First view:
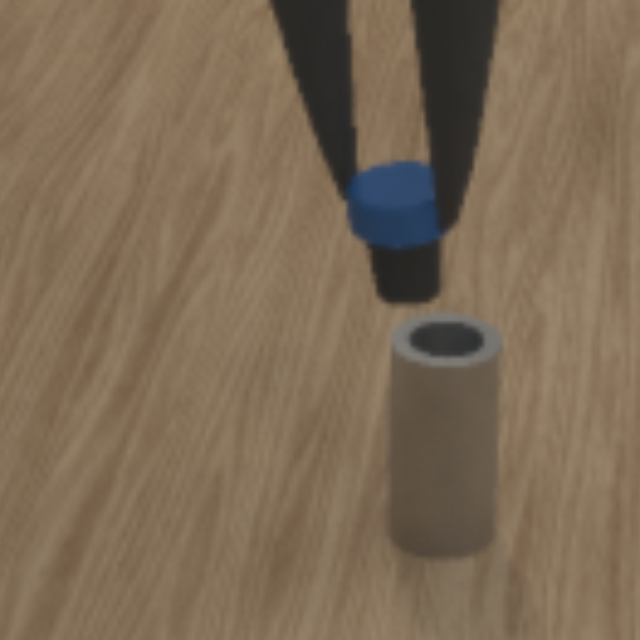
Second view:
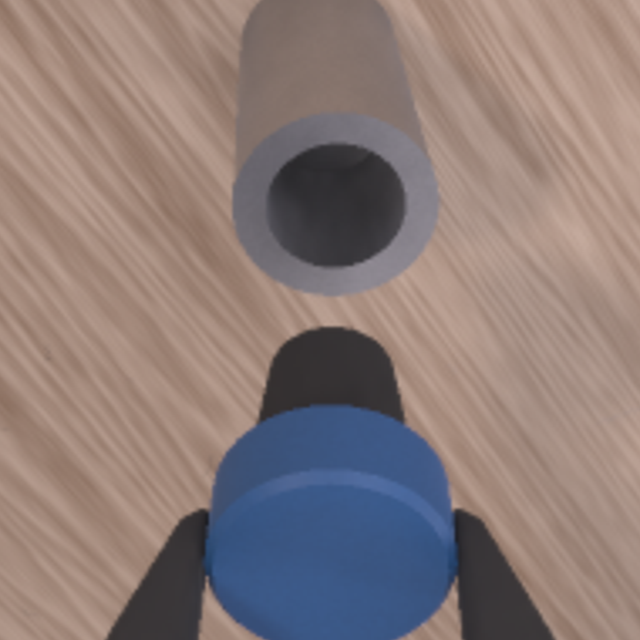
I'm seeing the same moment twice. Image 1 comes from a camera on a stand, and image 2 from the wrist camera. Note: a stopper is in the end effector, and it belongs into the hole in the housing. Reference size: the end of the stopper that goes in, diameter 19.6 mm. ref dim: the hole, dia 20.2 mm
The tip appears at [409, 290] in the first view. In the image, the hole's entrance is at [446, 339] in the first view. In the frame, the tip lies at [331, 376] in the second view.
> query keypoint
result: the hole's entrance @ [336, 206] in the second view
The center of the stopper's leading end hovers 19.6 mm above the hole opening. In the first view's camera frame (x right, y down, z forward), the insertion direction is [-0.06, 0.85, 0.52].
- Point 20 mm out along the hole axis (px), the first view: [448, 272]
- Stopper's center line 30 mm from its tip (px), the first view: [400, 185]
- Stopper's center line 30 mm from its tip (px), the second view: [330, 568]
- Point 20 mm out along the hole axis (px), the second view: [345, 285]
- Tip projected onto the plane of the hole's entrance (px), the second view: [324, 292]
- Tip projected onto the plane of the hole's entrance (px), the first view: [408, 357]
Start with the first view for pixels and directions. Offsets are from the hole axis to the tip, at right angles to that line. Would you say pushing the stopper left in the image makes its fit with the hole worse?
Yes
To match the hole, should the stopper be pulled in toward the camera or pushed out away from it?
Pushed out
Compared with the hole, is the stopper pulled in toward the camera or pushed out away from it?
Pulled in
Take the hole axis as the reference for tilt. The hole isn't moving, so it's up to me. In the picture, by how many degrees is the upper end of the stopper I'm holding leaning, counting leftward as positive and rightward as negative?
5°
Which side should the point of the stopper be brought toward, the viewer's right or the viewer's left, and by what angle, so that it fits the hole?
The viewer's left, 5°
